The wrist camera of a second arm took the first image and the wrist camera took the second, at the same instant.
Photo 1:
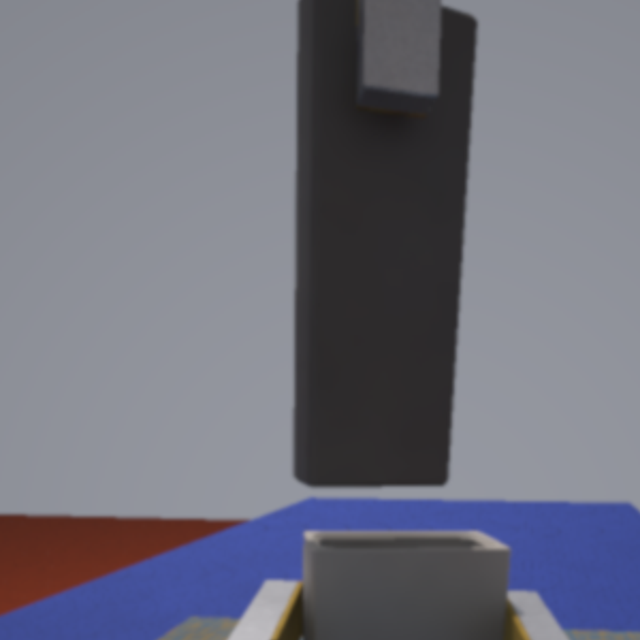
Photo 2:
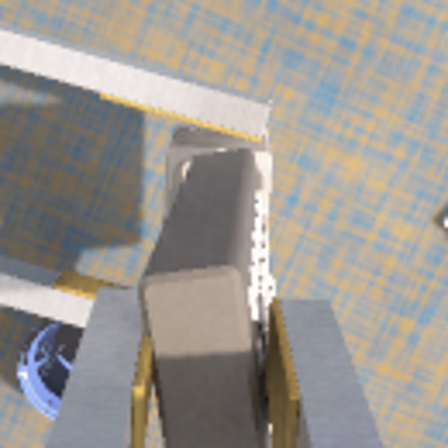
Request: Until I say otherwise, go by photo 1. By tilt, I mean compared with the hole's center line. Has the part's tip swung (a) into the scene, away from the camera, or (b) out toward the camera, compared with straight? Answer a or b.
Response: a

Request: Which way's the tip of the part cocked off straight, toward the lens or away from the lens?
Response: Away

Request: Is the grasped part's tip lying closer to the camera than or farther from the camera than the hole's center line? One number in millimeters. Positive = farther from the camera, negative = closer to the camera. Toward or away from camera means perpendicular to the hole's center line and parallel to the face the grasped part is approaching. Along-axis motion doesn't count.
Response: 3

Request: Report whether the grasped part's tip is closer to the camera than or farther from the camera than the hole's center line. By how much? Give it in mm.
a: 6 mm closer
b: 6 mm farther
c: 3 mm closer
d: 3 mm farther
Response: d

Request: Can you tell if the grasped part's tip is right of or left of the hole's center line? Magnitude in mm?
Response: Left, 9 mm

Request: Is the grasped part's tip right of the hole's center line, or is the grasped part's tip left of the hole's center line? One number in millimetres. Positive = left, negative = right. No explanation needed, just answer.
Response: 9

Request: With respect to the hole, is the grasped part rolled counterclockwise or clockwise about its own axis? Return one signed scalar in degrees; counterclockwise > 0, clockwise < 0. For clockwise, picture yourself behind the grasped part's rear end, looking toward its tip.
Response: 12

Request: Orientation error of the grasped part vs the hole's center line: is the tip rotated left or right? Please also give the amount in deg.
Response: Left, 1°

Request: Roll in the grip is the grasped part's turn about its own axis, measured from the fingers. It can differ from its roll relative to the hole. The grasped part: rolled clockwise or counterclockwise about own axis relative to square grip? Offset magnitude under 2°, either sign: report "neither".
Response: Counterclockwise
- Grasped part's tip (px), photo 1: (371, 483)
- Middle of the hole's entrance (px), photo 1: (403, 539)
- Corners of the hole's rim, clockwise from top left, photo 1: (316, 532), (470, 532), (496, 546), (324, 547)
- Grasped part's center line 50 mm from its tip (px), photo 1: (379, 269)
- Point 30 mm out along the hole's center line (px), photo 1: (408, 417)
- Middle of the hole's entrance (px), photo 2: (213, 245)
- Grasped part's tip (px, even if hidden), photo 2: (233, 229)
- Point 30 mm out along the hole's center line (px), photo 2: (210, 279)
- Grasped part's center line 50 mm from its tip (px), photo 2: (223, 291)
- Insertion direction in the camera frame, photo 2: [0.05, -0.26, 0.97]
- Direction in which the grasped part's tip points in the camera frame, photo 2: [0.08, -0.26, 0.96]
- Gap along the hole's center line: 13 mm
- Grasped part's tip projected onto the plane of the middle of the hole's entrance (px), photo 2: (233, 216)
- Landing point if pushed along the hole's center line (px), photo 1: (370, 536)
